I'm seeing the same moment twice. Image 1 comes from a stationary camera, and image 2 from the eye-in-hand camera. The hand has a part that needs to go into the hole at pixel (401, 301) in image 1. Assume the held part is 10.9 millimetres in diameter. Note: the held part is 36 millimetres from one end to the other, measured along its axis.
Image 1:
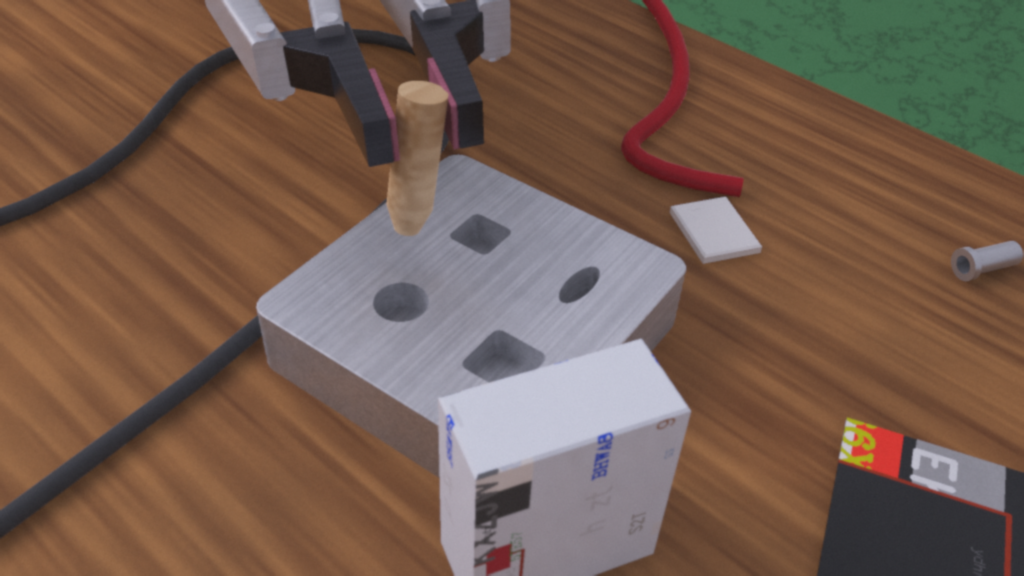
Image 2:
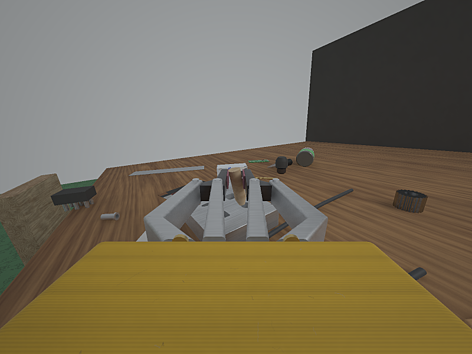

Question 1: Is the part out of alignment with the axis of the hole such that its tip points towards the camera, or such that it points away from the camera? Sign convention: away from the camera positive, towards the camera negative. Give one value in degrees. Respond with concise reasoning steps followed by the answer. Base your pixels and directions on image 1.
If it were straight, the part would be seen about 49° from end-on
It's seen about 56° from end-on
Its tail end leans 56 - 49 = 7° away from the camera, so its tip points towards the camera
Answer: -7
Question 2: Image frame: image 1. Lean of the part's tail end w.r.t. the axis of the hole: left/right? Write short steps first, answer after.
Tip at [407, 228]
30 mm back along its center line: [420, 116]
If it were straight, that would be at [402, 124]
The difference has a component of 18.9 px right
At about 4.58 px/mm, that's 18.9 / 4.58 = 4.1 mm
Its tail end leans asin(4.1 / 30) = 8° that way, so its tip points left
Answer: right
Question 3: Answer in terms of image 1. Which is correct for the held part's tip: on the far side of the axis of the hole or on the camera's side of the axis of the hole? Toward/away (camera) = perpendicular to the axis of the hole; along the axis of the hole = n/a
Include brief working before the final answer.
Image 1: tip at [407, 228], hole at [401, 301]
Image 2: tip at [241, 203], hole at [246, 205]
Let g be the gap along the axis, d the offset away from image 1's camera, and s the offset to the right in image 1
s ≈ 2.3 mm
In image 1 it looks 17.4 mm out along the axis: 0.71 g + 0.71 d - 0.01 s = 17.4
In image 2 it looks 1.4 mm out along the axis: 0.89 g - 0.45 d + 0.07 s = 1.4
Solving: g = 9.2 mm, d = 15.4 mm
Answer: far side
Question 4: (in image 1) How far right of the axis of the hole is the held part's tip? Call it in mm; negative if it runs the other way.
2.3
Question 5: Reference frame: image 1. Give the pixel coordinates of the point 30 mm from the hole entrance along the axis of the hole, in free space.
[395, 202]
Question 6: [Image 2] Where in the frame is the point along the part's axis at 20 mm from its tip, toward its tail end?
[237, 185]
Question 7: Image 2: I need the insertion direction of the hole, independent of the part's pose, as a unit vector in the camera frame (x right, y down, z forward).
[0.05, 0.95, 0.30]
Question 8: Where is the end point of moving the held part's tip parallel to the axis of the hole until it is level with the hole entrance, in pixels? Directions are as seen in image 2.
[242, 212]
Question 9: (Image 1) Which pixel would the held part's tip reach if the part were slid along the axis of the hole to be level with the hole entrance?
[408, 257]
